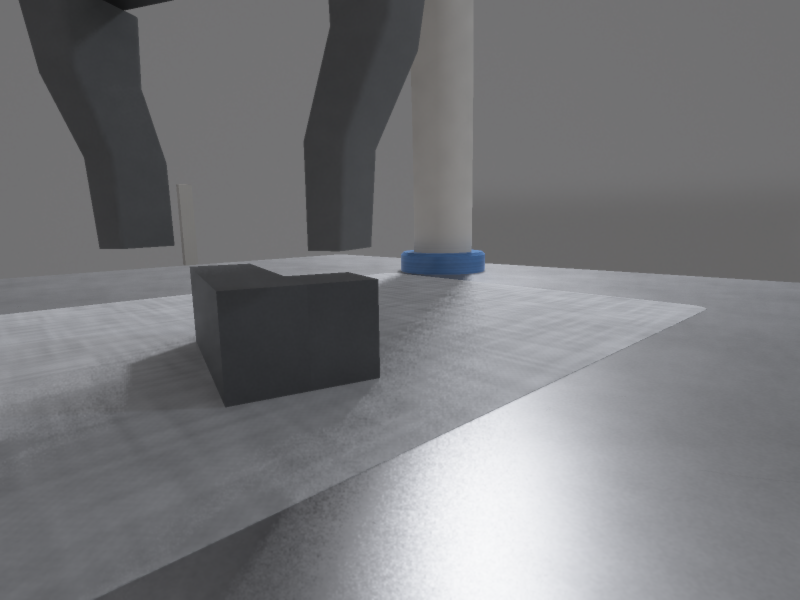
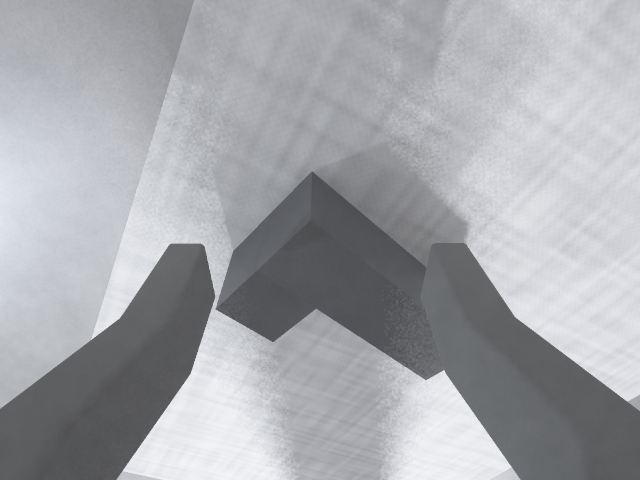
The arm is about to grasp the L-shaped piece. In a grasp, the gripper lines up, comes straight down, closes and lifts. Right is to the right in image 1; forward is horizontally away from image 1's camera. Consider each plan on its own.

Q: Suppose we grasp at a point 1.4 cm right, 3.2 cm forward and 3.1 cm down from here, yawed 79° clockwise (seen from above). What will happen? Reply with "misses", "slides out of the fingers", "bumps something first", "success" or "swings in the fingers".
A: bumps something first

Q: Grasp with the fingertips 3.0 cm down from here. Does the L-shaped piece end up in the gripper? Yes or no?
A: No

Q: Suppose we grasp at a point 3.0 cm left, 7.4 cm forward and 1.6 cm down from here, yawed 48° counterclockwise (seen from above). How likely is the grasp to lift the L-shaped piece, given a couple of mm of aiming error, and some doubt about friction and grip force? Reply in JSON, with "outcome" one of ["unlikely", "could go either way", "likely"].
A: {"outcome": "likely"}

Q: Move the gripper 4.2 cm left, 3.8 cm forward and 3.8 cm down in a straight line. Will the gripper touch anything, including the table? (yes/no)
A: yes

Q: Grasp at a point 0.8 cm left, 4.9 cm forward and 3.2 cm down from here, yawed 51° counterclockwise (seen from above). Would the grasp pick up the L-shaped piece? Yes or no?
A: Yes

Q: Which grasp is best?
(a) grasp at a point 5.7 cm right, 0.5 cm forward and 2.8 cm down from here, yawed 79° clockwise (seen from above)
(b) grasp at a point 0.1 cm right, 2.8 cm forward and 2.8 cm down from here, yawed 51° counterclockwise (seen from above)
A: (b)

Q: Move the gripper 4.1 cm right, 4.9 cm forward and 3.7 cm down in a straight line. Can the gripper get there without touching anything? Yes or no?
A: No

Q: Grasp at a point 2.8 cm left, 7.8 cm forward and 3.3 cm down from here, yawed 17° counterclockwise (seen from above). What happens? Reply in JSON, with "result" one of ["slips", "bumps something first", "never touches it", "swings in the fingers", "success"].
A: {"result": "slips"}

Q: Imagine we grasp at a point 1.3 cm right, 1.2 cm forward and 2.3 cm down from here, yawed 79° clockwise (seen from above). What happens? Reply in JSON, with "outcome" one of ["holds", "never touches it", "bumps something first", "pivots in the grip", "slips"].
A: {"outcome": "holds"}

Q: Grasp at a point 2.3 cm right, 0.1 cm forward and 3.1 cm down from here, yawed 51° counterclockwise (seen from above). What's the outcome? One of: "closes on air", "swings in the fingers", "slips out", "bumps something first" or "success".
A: success

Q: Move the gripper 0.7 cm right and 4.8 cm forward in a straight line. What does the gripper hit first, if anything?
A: Nothing

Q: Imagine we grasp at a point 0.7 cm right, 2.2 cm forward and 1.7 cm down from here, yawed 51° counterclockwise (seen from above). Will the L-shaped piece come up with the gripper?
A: Yes.

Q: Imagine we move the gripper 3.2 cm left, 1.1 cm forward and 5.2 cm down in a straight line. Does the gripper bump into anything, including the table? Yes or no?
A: Yes
